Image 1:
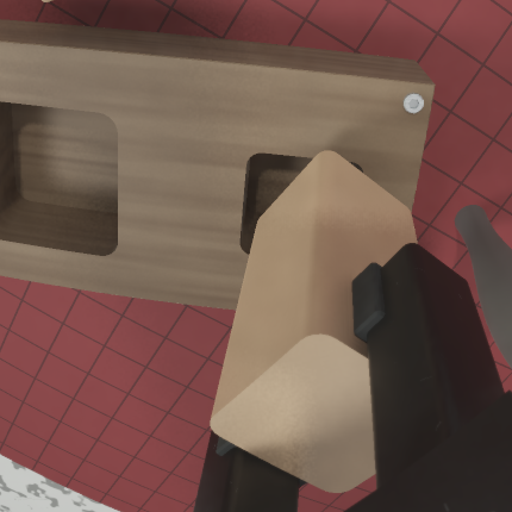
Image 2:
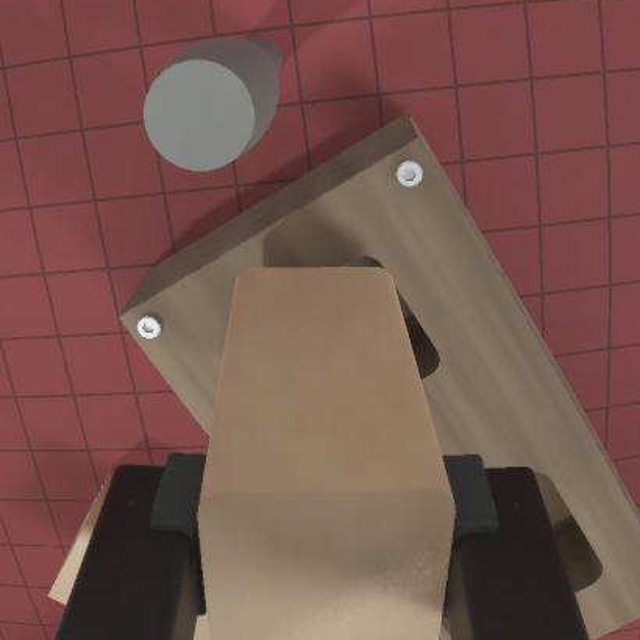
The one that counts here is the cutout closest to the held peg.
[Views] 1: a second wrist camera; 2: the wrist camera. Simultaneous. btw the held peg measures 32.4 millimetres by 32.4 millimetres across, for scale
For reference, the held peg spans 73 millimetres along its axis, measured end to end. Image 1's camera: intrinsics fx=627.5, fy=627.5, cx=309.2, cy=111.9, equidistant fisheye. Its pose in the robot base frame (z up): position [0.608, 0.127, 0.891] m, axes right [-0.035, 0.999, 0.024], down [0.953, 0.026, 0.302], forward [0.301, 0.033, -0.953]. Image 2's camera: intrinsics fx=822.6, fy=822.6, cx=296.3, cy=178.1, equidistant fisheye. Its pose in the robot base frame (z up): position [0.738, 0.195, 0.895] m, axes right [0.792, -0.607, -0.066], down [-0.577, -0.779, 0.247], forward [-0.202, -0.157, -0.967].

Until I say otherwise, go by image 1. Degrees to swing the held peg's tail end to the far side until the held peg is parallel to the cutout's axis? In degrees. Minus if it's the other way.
-1.7

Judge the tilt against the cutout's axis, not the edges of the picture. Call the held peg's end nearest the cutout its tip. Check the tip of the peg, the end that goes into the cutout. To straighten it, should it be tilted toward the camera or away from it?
Away from it

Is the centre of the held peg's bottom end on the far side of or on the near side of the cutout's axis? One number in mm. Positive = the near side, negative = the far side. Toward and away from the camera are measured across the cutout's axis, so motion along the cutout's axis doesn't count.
1

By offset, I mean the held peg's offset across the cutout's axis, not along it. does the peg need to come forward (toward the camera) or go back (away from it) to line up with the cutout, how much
back, 1 mm

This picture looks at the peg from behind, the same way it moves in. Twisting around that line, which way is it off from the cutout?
Clockwise.

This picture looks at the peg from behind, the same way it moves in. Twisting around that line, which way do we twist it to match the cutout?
Counterclockwise.

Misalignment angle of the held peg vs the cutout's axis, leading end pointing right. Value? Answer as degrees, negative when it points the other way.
4.0

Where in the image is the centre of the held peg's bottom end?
x=333, y=221

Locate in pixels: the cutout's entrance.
x=300, y=210

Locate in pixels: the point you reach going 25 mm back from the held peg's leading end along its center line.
x=332, y=273

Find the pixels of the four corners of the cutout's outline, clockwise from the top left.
x=247, y=151, x=366, y=163, x=349, y=264, x=238, y=254

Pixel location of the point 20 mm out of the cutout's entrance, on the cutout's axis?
x=301, y=245

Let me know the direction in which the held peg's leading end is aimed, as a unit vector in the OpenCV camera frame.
[0.04, -0.33, 0.94]

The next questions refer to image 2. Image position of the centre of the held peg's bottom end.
x=314, y=338

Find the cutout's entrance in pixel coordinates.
x=346, y=345

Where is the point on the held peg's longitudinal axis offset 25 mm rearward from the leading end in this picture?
x=317, y=400

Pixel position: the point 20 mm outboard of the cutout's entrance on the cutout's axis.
x=345, y=388

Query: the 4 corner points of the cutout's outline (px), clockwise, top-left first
x=243, y=322, x=371, y=248, x=446, y=365, x=322, y=431

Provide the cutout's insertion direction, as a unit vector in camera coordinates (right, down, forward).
[0.07, -0.25, 0.97]

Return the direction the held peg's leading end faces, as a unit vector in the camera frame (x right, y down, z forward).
[0.00, -0.28, 0.96]

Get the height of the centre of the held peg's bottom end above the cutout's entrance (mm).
10

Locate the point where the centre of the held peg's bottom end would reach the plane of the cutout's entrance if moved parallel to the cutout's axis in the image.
x=316, y=319

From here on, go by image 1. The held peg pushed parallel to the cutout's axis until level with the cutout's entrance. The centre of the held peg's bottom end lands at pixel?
x=331, y=206

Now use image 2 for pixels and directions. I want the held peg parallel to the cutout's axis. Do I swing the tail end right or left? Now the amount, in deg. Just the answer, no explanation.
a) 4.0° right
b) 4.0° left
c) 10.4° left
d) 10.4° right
b

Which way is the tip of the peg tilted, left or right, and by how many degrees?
Left, 4.0 degrees
